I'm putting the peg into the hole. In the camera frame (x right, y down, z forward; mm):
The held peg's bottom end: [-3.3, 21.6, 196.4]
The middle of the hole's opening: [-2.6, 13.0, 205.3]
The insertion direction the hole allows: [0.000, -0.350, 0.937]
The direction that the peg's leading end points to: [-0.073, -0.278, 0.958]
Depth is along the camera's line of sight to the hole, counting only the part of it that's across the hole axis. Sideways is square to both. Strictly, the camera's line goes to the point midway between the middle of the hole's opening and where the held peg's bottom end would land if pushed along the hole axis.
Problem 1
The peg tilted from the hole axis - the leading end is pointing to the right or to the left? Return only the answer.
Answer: left
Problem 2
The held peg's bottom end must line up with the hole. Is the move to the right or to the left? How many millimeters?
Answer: right, 0.6 mm
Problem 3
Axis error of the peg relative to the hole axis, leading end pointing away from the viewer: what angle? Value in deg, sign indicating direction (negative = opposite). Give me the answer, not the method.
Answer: 4
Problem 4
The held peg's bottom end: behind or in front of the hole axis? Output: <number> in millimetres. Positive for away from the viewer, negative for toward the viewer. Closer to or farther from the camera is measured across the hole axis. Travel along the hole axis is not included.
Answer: 4.9
